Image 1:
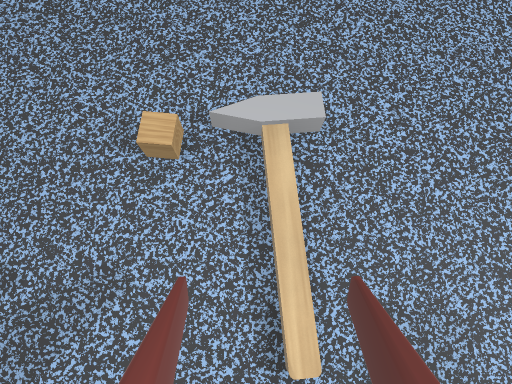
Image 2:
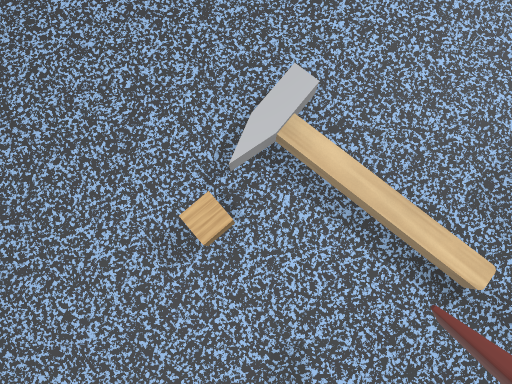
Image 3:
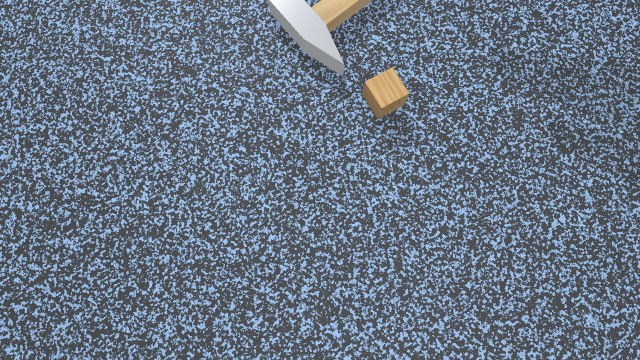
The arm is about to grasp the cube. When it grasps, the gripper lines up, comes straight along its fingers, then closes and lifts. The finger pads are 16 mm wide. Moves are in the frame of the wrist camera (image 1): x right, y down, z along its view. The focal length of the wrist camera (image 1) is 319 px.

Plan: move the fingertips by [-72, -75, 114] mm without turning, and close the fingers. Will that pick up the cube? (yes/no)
yes

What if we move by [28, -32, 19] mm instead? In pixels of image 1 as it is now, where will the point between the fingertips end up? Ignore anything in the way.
[331, 203]

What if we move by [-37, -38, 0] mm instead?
[171, 190]
